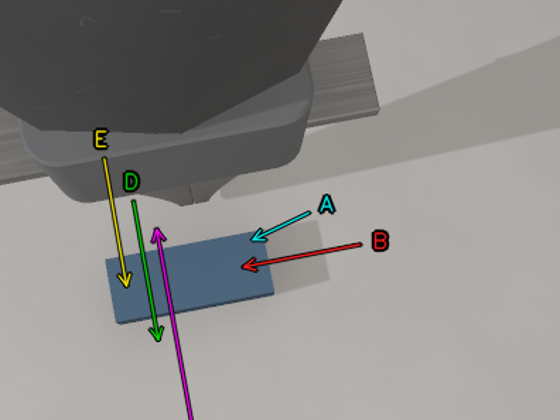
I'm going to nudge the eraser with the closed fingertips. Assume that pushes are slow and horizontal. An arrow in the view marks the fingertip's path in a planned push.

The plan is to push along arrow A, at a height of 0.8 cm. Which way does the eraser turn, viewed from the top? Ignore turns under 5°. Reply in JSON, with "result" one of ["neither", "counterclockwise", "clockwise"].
{"result": "neither"}
